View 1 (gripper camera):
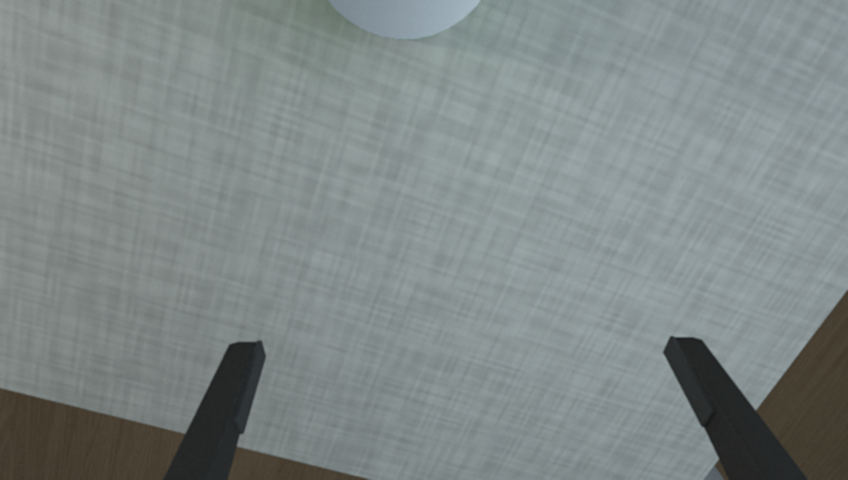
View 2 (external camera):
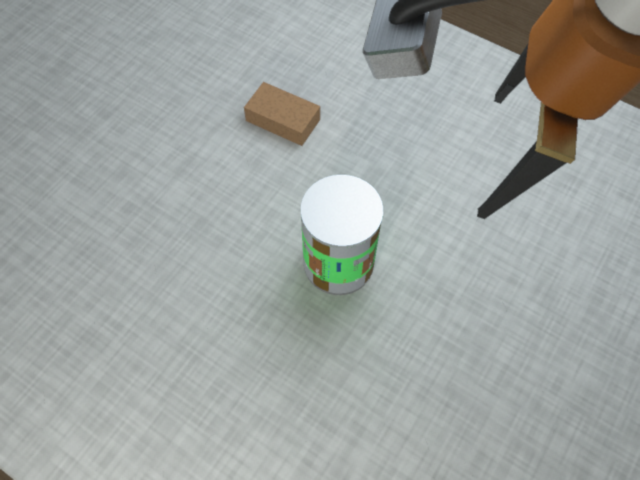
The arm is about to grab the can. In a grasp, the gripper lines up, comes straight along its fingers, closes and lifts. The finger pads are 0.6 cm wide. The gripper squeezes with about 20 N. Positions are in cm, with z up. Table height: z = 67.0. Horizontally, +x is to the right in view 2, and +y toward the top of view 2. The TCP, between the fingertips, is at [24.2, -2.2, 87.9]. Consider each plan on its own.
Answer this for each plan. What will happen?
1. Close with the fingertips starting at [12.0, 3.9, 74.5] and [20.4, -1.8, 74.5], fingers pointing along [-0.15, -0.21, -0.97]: A finger catches its edge, and pushes it aside.
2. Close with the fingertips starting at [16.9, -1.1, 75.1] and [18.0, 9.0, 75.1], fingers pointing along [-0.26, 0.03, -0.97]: A finger hits the can on the way in.
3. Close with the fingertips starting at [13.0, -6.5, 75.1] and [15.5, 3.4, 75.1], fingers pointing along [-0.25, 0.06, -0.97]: It's held firmly, and lifts cleanly.
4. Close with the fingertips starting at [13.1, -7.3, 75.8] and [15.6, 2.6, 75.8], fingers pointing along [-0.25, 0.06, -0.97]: It's held firmly, and lifts cleanly.
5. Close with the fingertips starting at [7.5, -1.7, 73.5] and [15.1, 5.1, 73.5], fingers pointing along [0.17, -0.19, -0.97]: It slips out as the fingers close.
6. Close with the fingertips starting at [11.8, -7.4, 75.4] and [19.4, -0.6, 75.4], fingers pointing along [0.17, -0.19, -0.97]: It slips out as the fingers close.
